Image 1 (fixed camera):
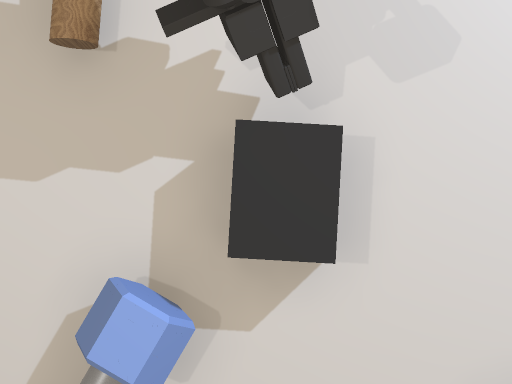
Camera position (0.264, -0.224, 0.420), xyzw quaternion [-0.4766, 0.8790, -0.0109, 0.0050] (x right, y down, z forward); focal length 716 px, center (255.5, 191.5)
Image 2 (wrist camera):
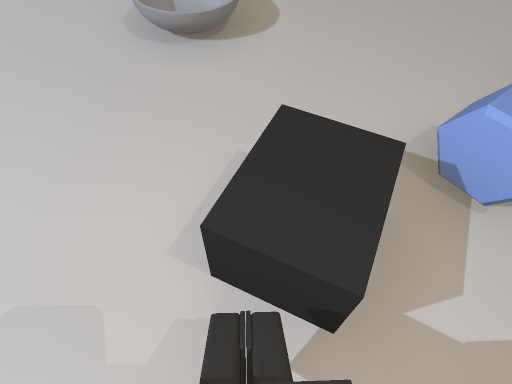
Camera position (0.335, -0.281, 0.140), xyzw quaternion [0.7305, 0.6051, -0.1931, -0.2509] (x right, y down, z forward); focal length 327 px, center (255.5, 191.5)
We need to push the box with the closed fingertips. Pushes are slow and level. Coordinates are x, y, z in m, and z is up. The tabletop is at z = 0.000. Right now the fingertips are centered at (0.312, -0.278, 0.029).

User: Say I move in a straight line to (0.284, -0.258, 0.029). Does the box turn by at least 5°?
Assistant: No.

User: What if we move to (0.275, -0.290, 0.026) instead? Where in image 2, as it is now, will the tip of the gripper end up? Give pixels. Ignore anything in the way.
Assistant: (197, 248)

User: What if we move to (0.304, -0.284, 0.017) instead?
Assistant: (224, 330)
